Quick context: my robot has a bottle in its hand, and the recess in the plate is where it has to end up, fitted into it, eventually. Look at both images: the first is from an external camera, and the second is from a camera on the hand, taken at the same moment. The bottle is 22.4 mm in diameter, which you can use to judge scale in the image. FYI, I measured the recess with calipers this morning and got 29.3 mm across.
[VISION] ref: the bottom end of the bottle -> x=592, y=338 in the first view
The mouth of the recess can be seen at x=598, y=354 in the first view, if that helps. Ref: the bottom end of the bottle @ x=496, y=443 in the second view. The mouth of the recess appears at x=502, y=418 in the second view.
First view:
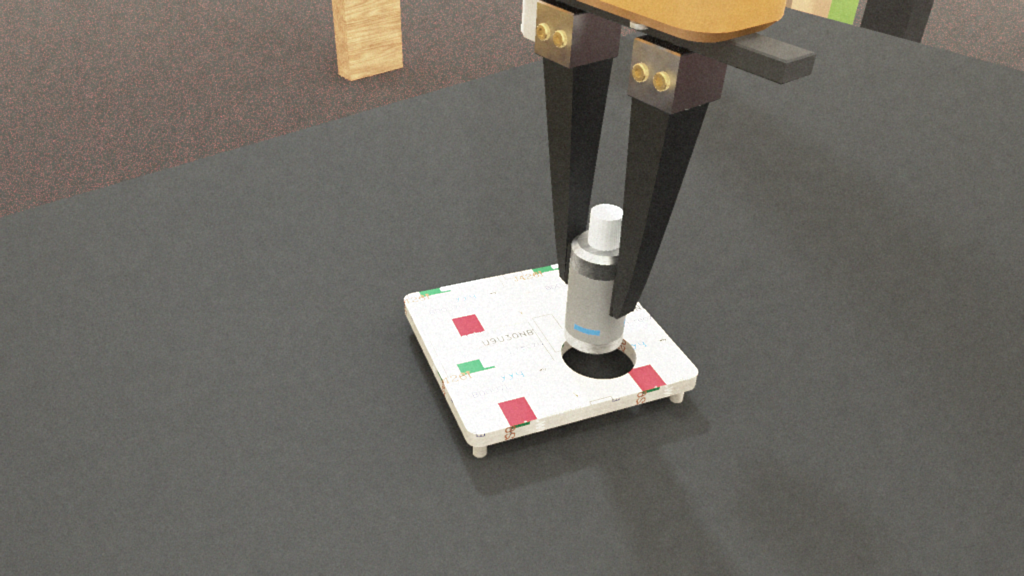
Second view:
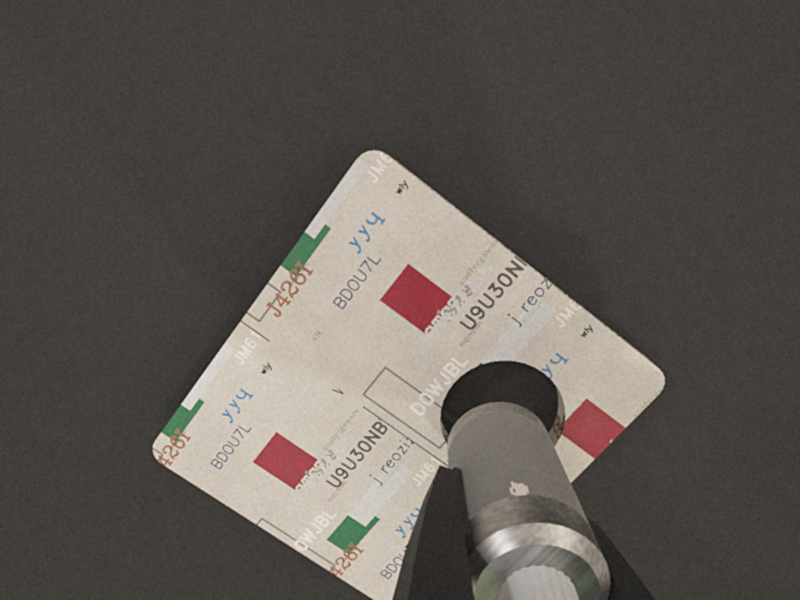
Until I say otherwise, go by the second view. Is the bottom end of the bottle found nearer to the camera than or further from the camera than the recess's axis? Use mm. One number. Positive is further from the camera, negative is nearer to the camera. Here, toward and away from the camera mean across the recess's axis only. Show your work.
The second view: leading end at x=496, y=443, recess at x=502, y=418
The first view: leading end at x=592, y=338, recess at x=598, y=354
Let g be the gap along the axis, d the offset away from the second view's camera, and s the offset to the right in the second view
s ≈ -2.8 mm
In the second view it looks 5.0 mm out along the axis: 0.48 g + 0.88 d + 0.02 s = 5.0
In the first view it looks 5.4 mm out along the axis: 0.77 g - 0.64 d - 0.04 s = 5.4
Solving: g = 8.0 mm, d = 1.4 mm
=> 1.4
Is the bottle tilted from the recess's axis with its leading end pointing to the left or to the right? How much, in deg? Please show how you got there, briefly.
Leading end at x=496, y=443
30 mm back along its center line: x=521, y=535
If it were straight, that would be at x=521, y=536
The difference has a component of 0.4 px to the left
At about 5.93 px/mm, that's 0.4 / 5.93 = 0.1 mm
Its back end leans asin(0.1 / 30) = 0° that way
=> 0°
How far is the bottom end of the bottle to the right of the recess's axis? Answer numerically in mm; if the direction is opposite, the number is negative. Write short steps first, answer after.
Leading end at x=496, y=443, recess at x=502, y=418
Gap along the axis ≈ 8.0 mm
Pushed straight in, it lands at x=492, y=426
Its miss has a component of 12.0 px to the left
Scale that way ≈ 4.27 px/mm
Offset = 12.0 / 4.27 = 2.8 mm
=> -2.8
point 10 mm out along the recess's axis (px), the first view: x=601, y=333
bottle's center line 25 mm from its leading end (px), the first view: x=599, y=284
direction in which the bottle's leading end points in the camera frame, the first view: [-0.03, 0.82, 0.57]
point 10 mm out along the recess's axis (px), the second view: x=509, y=440
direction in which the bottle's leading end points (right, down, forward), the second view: [0.03, -0.27, 0.96]
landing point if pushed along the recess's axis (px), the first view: x=590, y=354
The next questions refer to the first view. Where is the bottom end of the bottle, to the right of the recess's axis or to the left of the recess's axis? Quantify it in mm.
2.9 mm left
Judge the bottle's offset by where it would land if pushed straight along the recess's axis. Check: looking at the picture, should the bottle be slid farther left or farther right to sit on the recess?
Farther right
